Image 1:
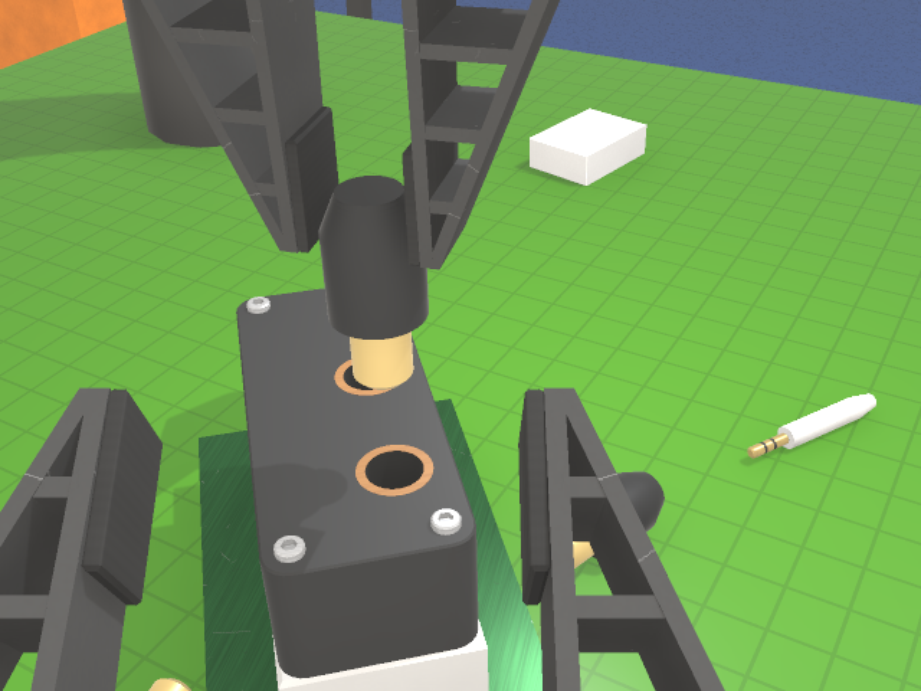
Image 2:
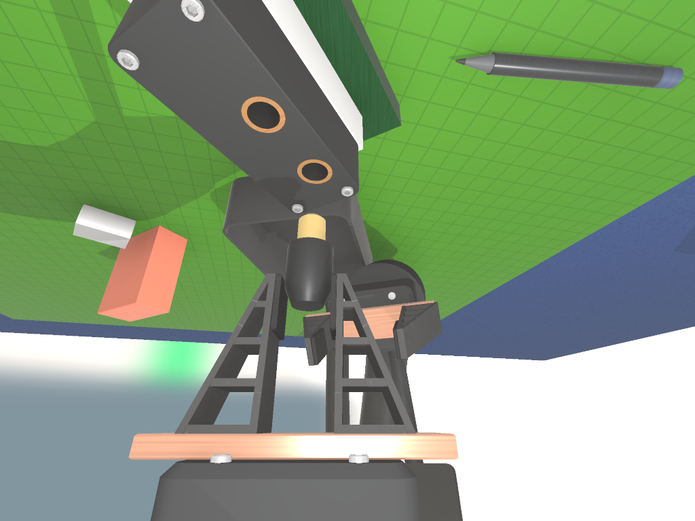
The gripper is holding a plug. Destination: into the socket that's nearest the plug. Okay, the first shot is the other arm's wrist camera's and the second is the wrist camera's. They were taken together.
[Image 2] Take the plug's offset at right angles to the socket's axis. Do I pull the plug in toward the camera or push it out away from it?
Pull it in toward the camera, 1.6 mm.
